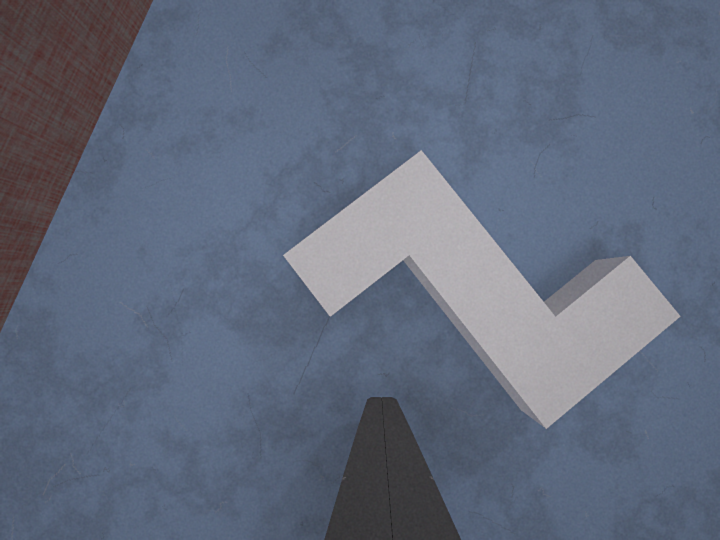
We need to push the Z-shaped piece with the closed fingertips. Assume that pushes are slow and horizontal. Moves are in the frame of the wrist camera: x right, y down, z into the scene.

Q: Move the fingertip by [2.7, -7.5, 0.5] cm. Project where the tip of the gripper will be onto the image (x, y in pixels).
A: [446, 213]

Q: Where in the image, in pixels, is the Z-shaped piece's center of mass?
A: [473, 286]

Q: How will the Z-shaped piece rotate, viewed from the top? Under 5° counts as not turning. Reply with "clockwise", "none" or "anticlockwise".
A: clockwise
